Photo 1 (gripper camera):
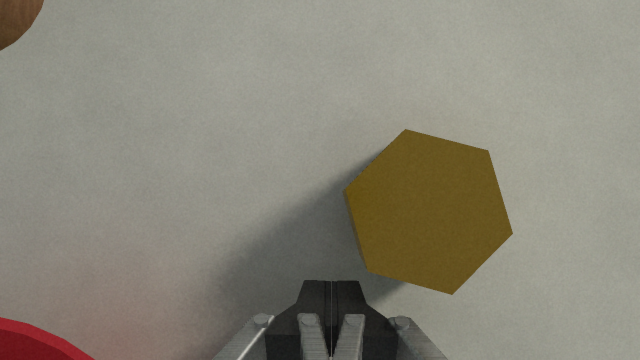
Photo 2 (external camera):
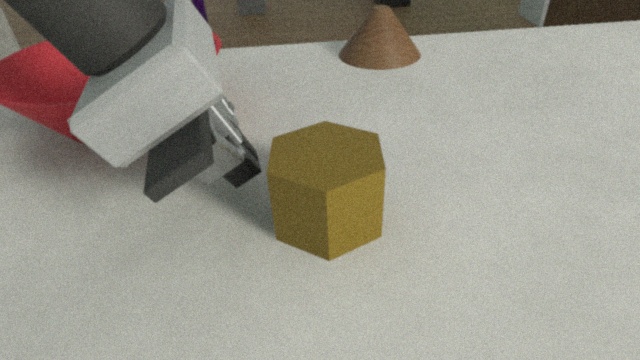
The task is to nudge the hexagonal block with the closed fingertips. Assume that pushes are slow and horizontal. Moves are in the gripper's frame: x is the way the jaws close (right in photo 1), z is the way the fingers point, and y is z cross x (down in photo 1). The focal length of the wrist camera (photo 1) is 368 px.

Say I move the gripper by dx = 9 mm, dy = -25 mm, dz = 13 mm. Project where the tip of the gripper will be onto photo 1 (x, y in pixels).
(355, 221)

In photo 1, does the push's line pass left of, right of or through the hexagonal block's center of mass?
Left of it

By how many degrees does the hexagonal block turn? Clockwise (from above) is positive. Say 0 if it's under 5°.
13

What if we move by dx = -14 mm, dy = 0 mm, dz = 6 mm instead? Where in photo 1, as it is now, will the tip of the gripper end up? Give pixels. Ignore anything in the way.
(295, 285)

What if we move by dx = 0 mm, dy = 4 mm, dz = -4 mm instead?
(331, 311)
